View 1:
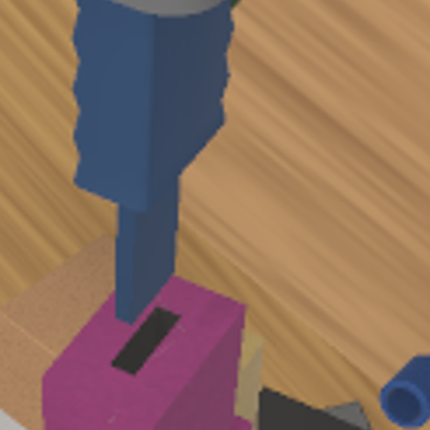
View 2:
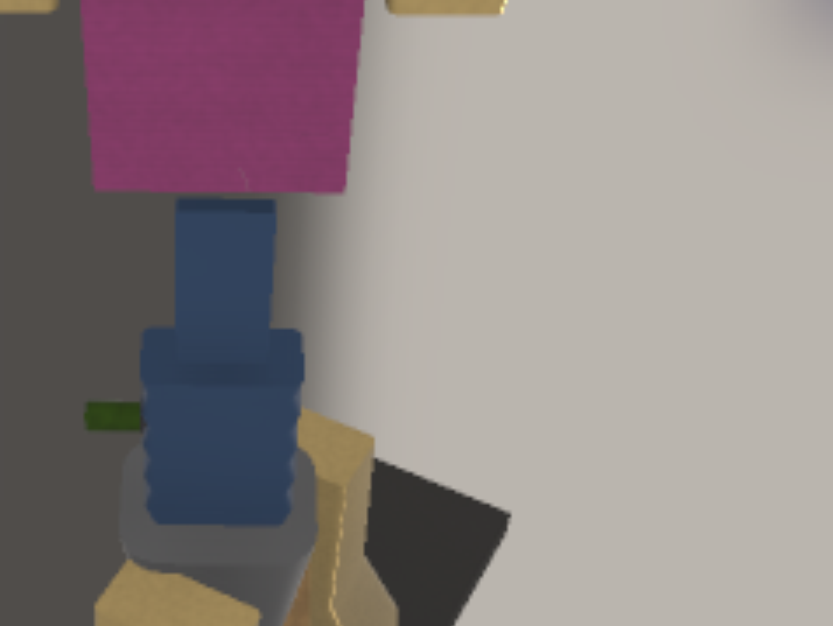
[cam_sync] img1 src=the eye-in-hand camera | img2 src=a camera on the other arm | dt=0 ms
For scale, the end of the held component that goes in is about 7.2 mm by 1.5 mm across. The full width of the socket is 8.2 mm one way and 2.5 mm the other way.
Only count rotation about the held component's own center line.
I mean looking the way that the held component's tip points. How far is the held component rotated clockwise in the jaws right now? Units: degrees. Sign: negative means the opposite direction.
28
